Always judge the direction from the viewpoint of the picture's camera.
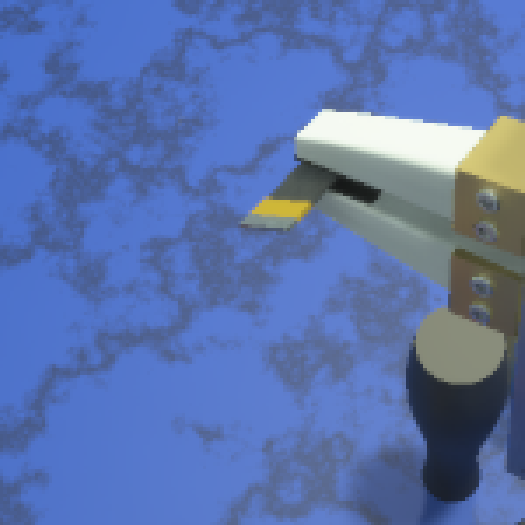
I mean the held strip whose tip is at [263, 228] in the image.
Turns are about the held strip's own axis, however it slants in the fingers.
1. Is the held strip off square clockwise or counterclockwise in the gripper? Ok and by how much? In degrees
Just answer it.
18° counterclockwise
